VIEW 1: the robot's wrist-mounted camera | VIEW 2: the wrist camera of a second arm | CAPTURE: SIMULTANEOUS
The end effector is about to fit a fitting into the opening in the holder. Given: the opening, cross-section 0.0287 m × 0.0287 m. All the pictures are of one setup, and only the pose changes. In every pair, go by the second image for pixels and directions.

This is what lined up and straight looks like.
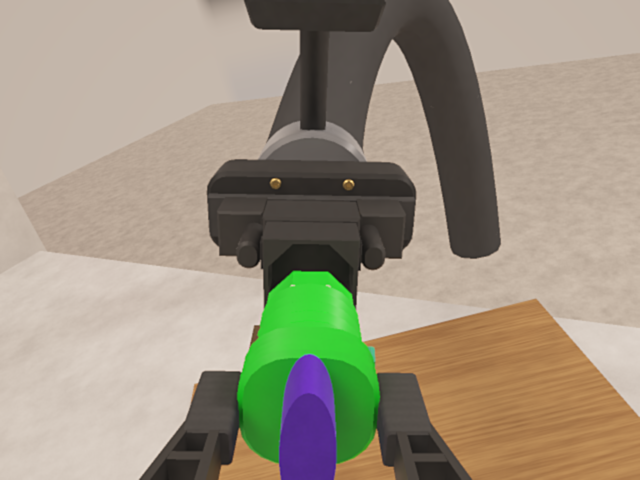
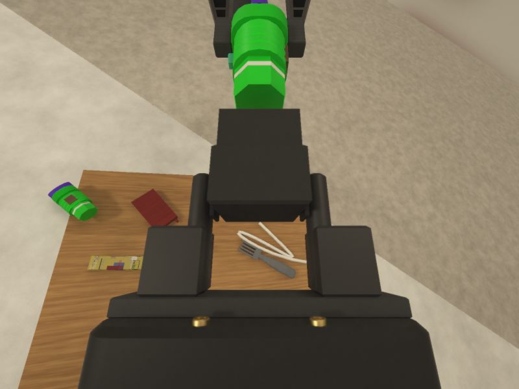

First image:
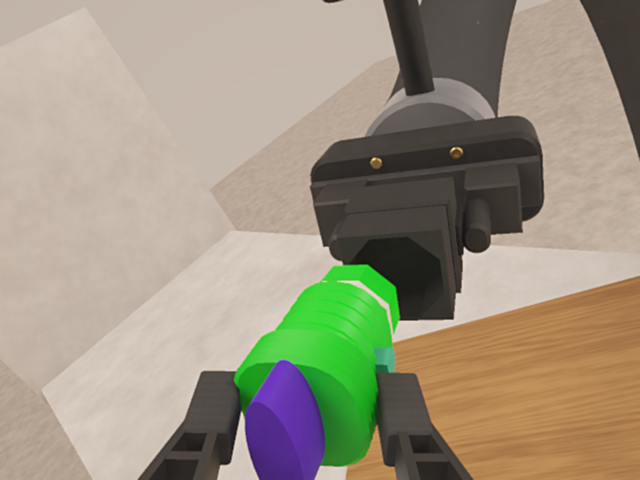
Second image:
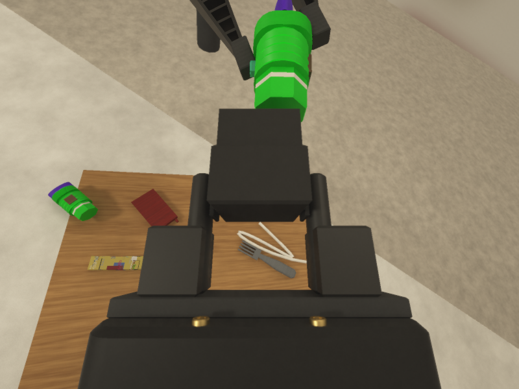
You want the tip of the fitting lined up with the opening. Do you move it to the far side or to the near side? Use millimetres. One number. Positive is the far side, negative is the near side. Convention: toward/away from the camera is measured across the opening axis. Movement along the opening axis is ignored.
-1.2
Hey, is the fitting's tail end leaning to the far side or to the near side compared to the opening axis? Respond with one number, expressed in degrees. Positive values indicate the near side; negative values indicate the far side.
2
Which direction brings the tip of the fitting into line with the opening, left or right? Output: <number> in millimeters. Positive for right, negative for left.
-10.0

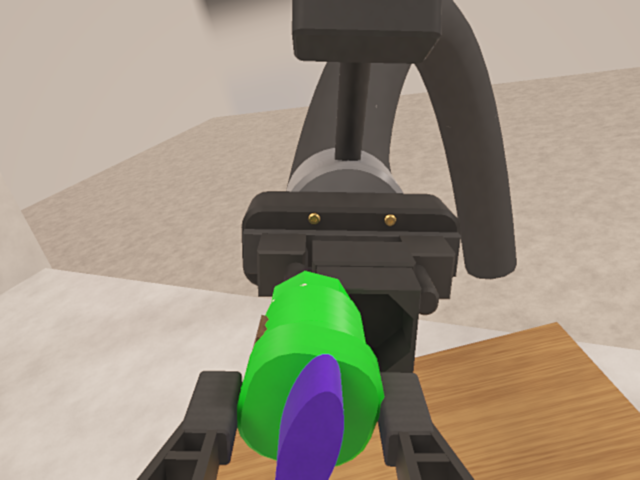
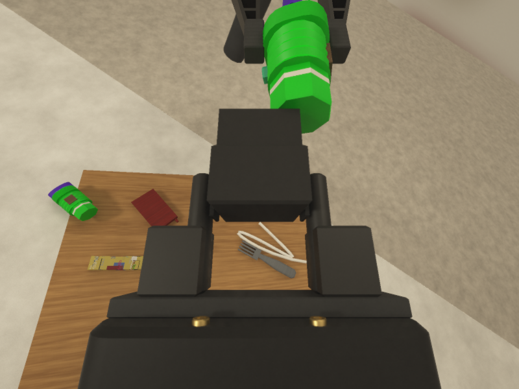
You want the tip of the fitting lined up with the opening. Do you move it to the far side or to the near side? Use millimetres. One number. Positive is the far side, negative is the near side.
7.0
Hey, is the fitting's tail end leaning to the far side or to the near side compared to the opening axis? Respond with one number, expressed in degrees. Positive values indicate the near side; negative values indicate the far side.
0
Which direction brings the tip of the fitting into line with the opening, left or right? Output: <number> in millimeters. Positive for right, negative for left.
-18.9

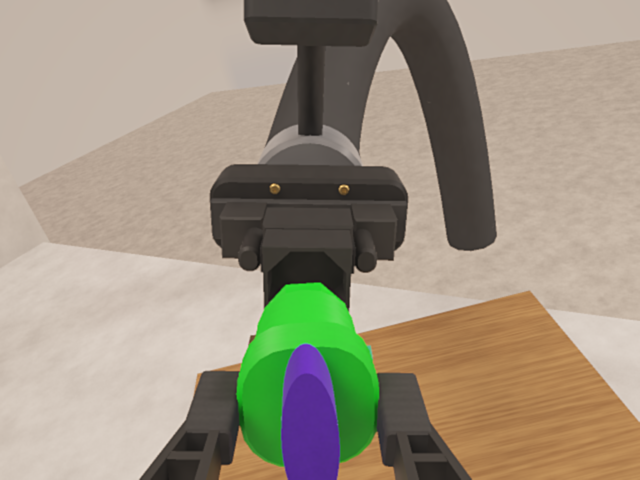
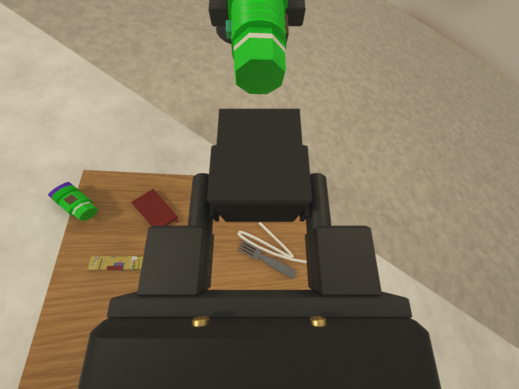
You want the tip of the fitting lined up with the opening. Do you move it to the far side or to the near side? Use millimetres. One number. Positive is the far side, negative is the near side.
3.5
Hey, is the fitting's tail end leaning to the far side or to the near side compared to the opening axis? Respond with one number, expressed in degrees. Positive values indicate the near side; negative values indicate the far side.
8
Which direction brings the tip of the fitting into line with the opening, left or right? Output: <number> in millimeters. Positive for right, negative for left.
-0.1
